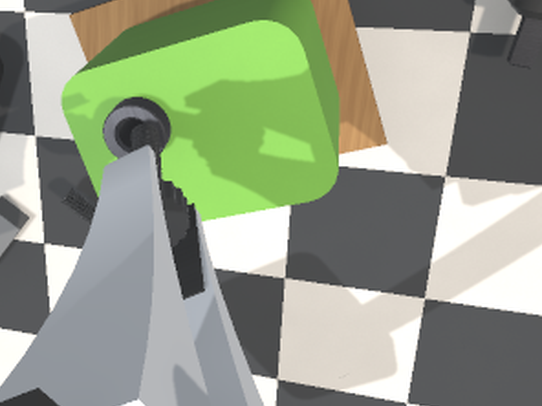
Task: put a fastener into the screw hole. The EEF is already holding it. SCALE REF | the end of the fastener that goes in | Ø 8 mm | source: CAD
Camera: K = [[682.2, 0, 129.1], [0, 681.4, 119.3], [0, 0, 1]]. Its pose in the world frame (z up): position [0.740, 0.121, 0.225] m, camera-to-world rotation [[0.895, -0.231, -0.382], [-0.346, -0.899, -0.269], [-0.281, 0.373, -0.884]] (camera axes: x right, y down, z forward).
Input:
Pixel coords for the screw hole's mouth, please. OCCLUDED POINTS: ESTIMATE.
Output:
[133, 135]
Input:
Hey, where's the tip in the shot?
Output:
[144, 134]
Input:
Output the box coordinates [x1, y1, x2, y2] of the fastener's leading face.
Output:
[130, 123, 159, 146]
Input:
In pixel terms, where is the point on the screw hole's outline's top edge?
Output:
[133, 120]
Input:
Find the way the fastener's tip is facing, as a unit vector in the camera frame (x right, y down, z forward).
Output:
[0.00, -0.57, 0.82]
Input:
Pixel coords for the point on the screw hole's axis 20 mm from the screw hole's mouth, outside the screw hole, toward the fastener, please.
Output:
[111, 167]
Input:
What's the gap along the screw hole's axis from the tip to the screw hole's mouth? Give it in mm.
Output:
1.4 mm
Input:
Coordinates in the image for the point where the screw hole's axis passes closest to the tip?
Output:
[132, 137]
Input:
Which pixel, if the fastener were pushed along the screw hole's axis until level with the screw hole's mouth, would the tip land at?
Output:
[146, 132]
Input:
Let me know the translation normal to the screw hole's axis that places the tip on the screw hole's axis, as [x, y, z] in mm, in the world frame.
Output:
[-3.9, 0.0, 0.0]
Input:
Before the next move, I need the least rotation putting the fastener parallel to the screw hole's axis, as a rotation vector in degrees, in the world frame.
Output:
[-17, -11, 0]
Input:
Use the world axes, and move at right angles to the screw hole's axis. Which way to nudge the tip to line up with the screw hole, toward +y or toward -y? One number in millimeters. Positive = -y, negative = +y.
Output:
0.0
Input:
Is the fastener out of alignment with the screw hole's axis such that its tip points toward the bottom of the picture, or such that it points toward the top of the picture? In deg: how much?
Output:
Unclear from this view: probably between 23° up and 7° down. A closer look or another angle would help.
